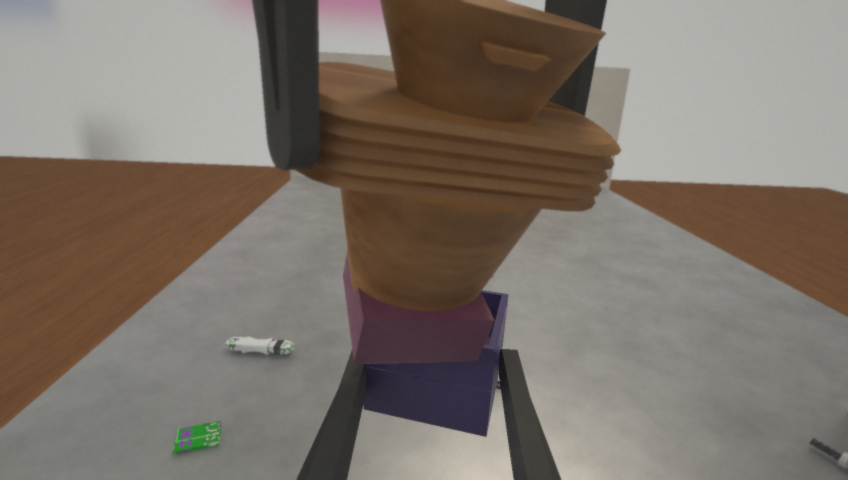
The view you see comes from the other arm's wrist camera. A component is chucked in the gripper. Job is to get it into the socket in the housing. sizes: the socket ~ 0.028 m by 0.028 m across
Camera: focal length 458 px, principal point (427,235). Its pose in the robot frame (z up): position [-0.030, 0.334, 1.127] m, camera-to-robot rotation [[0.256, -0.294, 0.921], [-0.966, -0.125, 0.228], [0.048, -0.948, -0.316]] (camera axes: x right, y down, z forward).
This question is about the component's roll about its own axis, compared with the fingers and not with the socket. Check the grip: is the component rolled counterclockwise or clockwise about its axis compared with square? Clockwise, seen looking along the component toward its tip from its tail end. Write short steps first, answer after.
Across its tip, its midline runs from (349,318) to (456,319)
Square in the fingers, that would run from (356,334) to (447,306)
So it's rolled about 21° clockwise
Answer: clockwise

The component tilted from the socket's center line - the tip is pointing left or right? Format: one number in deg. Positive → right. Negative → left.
-11

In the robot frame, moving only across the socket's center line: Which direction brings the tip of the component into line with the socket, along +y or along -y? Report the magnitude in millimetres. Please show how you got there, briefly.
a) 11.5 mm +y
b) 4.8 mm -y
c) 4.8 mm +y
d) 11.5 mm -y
Move right ≈ 9.0 mm, along [0.24, -0.97, 0.00]
Move farther from the camera ≈ 16.3 mm, along [0.97, 0.24, -0.01]
y: 9.0 × -0.97 + 16.3 × 0.24 = -4.8 mm
Answer: b

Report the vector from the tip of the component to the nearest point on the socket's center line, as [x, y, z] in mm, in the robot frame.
[18.0, -4.9, -0.1]

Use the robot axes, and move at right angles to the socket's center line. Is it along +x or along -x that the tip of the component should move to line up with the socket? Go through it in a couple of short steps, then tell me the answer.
Move right ≈ 9.0 mm, along [0.24, -0.97, 0.00]
Move farther from the camera ≈ 16.3 mm, along [0.97, 0.24, -0.01]
x: 9.0 × 0.24 + 16.3 × 0.97 = 18.0 mm
Answer: +x

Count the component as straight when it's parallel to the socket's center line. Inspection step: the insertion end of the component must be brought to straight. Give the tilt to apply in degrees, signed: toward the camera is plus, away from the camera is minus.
14°

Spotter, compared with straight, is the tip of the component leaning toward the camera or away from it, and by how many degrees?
Away from the camera, 14°

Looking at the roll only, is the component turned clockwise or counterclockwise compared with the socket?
counterclockwise

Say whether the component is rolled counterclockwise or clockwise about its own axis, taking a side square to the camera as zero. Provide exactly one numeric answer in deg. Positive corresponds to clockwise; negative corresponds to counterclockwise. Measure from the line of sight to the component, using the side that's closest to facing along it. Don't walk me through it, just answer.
-22

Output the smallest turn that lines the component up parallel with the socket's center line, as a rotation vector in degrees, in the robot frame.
[-14, 11, 0]

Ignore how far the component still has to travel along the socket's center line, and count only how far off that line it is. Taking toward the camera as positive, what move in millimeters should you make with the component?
-16.3 mm

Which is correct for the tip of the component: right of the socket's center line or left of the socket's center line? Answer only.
left

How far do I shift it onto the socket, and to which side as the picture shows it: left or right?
9.0 mm to the right
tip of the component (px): (405,319)
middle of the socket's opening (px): (442,308)
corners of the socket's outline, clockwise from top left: (407,280), (501,295), (488,345), (373,324)
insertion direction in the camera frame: [-0.05, 0.95, 0.31]
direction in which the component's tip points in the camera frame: [-0.23, 0.82, 0.52]
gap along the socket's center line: 5.1 mm
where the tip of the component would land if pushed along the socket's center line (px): (404,339)
